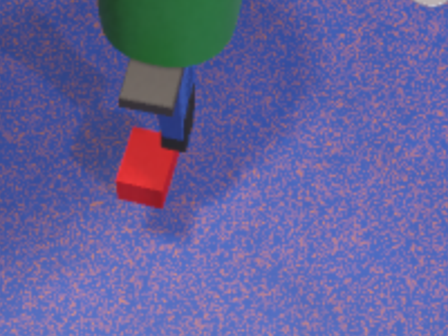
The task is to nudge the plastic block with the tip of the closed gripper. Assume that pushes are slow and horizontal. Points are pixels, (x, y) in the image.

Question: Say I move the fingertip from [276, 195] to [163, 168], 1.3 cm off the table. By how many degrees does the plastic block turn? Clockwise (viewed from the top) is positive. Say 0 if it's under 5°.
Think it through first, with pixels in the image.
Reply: In the image, it goes mostly left.
The center of mass is at [148, 168]. Projected to the push's height, it's at [147, 163].
The push's line passes through the center of mass.
Pushing left, through the center of mass, slides it with almost no turn.
Answer: 0
